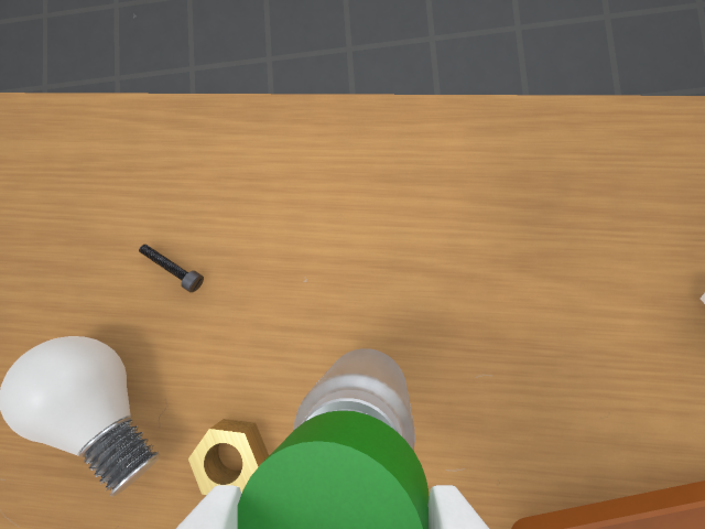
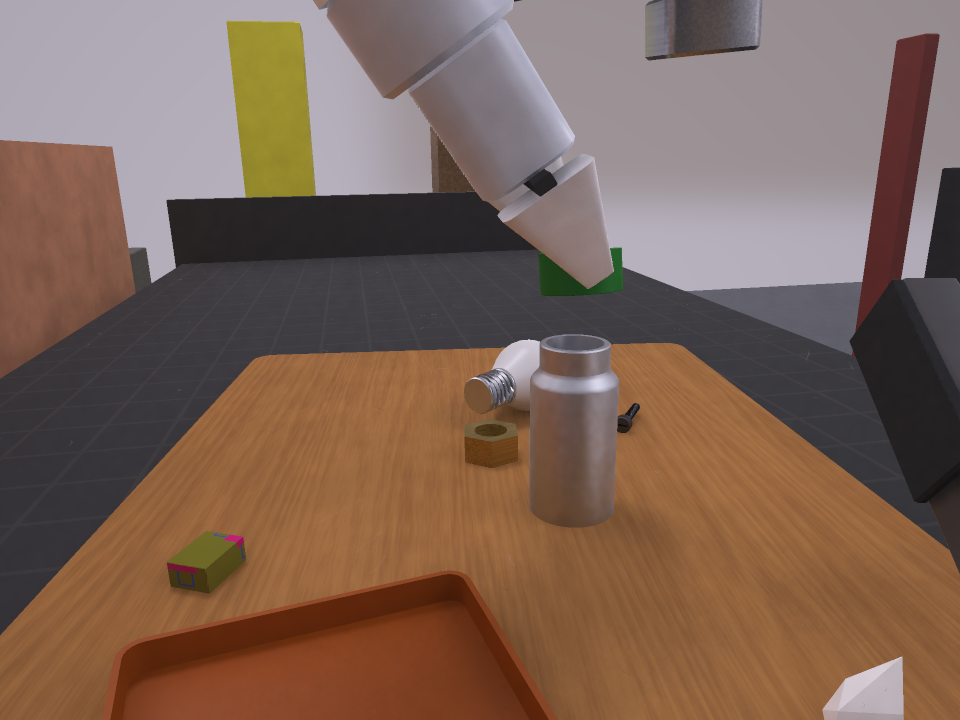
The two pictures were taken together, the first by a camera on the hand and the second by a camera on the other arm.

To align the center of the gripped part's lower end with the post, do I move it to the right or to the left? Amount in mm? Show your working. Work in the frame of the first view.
Leading end at (348, 491), post at (347, 456)
Gap along the axis ≈ 25.7 mm
Pushed straight on, it lands at (357, 451)
Its miss has a component of 8.1 px to the right
Scale that way ≈ 3.25 px/mm
Offset = 8.1 / 3.25 = 2.5 mm
=> left, 2.5 mm
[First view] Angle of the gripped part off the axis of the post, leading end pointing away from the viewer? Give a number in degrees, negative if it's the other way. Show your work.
If it were straight, the gripped part would be seen about 26° from end-on
It's seen about 30° from end-on
Its back end leans 30 - 26 = 4° away from the viewer, so its leading end points toward the viewer
=> -4
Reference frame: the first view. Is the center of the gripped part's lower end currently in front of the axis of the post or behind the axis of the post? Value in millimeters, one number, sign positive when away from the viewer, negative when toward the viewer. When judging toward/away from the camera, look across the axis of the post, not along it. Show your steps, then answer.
The first view: leading end at (348, 491), post at (347, 456)
The second view: leading end at (581, 291), post at (575, 342)
Let g be the gap along the axis, d the offset away from the first view's camera, and s the offset to the right in the first view
s ≈ 2.5 mm
In the first view it looks 7.3 mm out along the axis: 0.37 g + 0.93 d - 0.02 s = 7.3
In the second view it looks 24.2 mm out along the axis: 0.97 g - 0.26 s = 24.2
Solving: g = 25.6 mm, d = -2.3 mm
=> -2.3
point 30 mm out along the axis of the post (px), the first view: (333, 507)
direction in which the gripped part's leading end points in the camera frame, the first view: [0.21, 0.04, 0.98]
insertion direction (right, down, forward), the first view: [0.09, 0.09, 0.99]
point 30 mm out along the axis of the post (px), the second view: (576, 282)
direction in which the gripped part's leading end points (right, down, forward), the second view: [0.07, 0.98, 0.17]
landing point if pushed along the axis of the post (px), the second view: (580, 344)
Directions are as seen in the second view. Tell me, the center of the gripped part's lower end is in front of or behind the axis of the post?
in front
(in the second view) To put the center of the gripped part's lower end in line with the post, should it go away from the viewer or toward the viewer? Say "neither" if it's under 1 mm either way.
away
